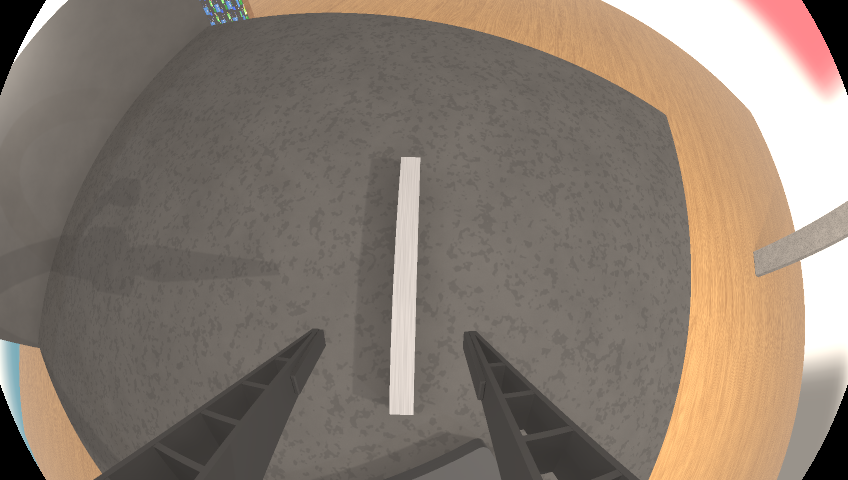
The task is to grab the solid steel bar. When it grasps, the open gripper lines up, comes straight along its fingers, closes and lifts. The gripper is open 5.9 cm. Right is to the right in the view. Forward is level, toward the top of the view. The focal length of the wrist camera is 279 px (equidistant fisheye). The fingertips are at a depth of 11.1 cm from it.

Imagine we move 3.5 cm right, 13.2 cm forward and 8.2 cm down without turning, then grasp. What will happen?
A finger hits the solid steel bar on the way in.
